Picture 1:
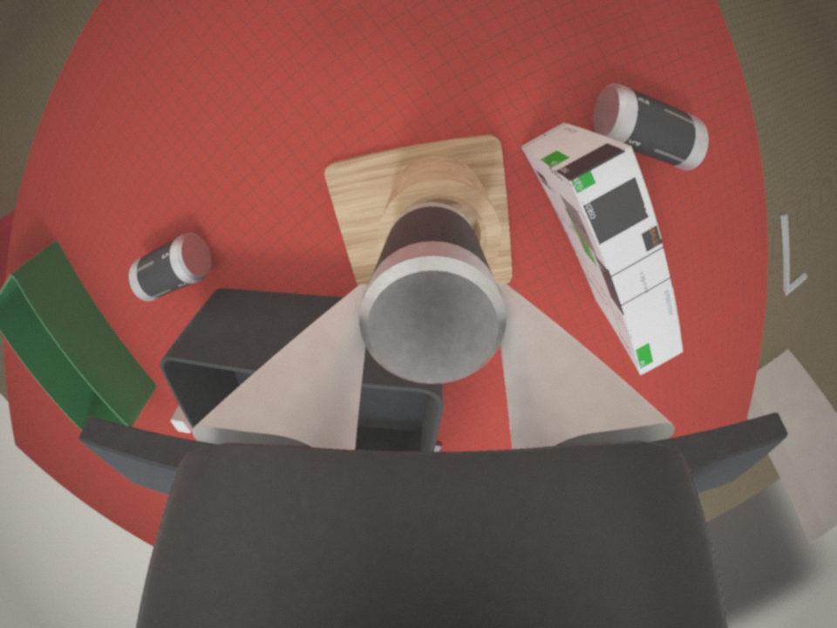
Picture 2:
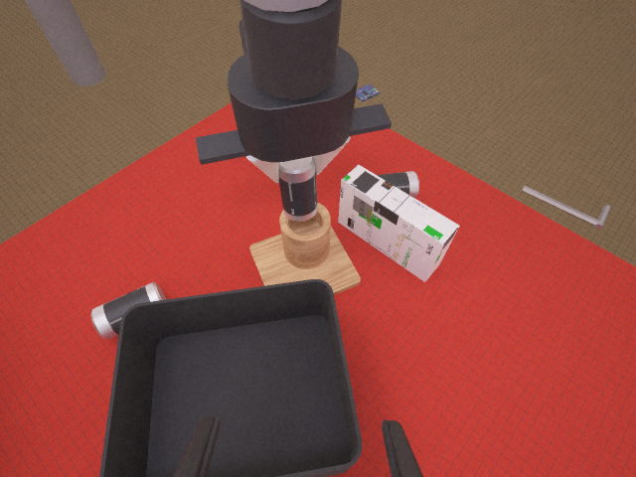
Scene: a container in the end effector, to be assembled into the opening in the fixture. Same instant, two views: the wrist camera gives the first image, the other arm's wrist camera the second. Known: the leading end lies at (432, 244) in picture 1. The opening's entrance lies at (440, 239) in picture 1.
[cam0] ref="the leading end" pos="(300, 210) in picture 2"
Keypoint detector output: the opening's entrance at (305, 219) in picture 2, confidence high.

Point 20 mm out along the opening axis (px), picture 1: (441, 264)
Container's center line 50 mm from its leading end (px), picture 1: (432, 315)
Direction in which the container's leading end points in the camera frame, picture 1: [0.03, -0.48, 0.88]
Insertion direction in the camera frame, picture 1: [0.03, -0.58, 0.81]
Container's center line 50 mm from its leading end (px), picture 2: (296, 165)
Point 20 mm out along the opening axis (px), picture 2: (304, 205)
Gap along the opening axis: 10.9 mm
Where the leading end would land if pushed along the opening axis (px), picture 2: (301, 217)
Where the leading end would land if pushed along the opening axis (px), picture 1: (431, 232)
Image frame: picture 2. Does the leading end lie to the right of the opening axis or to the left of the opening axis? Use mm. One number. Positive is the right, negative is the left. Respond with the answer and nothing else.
-3.6
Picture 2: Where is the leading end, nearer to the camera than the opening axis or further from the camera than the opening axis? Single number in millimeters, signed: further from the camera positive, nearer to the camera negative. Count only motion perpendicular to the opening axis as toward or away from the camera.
2.4
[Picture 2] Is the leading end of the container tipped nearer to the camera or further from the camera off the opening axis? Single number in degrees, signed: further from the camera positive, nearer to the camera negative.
-7
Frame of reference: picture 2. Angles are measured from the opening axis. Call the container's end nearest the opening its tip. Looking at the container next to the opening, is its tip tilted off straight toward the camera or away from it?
Its tip is tilted off toward the camera.
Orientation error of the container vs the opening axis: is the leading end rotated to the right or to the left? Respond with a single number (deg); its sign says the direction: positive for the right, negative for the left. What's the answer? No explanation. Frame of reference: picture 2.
1
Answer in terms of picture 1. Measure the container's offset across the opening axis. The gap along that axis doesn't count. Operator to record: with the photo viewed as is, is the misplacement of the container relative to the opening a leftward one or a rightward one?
Leftward
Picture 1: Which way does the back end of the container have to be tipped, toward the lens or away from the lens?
Away from the lens
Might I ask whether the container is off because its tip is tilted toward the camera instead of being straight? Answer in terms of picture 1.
No
